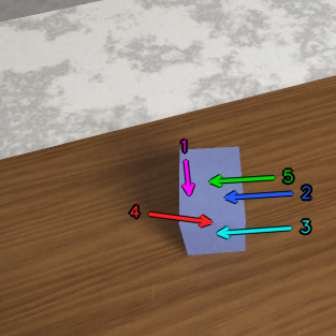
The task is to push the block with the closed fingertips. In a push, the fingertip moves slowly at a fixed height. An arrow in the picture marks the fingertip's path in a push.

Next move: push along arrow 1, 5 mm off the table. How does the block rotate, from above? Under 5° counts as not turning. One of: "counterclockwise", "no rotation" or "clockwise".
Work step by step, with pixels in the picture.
The push goes from [185, 161] to [189, 193].
In the picture, it goes mostly down.
The center of mass is at [213, 201]. Projected to the push's height, it's at [214, 214].
The push's line passes left of the center of mass.
Pushing down, left of the center of mass, turns it counterclockwise.
Answer: counterclockwise
